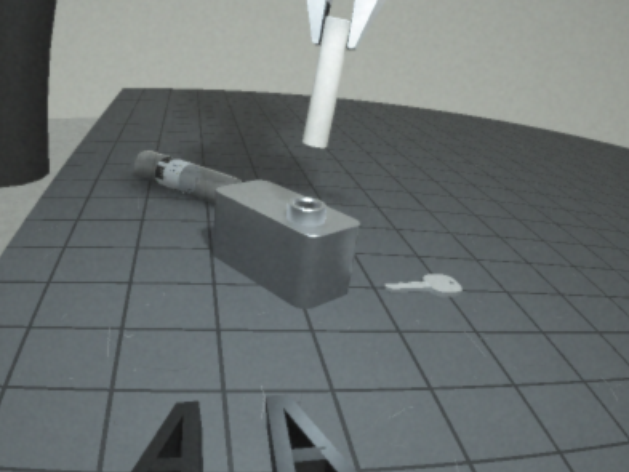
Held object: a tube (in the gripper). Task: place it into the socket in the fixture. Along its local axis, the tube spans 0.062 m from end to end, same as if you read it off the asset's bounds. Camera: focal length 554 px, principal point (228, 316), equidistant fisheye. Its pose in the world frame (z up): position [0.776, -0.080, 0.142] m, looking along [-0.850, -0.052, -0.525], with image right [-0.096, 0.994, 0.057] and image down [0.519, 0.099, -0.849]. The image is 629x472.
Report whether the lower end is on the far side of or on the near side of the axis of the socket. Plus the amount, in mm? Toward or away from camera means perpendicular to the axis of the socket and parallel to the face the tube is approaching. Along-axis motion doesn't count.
Unclear from this view: probably between 3.0 mm to the near side and 8.0 mm to the far side. I'd look again from closer, or from another side.
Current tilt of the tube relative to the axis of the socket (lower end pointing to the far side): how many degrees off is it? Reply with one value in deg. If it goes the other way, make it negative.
-1
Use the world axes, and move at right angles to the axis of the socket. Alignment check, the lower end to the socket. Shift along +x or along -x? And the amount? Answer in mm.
Hard to tell from this view: somewhere between 7.0 mm -x and 3.0 mm +x. I'd look again from closer, or from another side.
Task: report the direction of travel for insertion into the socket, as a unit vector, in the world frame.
[0.00, 0.00, -1.00]
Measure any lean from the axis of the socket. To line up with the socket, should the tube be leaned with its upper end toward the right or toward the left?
Its upper end should be leaned toward the left.
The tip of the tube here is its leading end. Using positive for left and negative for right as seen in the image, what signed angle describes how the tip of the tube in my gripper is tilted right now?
5°
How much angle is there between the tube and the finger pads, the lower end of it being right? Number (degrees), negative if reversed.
-4
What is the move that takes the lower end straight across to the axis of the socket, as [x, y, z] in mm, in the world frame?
[0.2, -0.1, 0.0]
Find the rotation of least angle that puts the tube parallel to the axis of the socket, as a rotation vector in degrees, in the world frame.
[5, 1, 0]
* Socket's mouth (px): (307, 203)
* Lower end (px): (314, 144)
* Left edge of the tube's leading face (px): (302, 141)
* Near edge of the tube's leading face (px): (314, 146)
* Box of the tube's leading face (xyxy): [302, 140, 326, 147]
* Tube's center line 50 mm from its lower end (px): (334, 43)
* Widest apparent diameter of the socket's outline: 25 px
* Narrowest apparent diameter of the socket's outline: 8 px
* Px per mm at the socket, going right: 2.0
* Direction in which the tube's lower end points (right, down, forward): [-0.14, 0.85, 0.51]
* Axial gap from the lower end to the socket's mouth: 30.9 mm
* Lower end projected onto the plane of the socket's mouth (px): (307, 203)
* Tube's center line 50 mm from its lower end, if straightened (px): (325, 42)
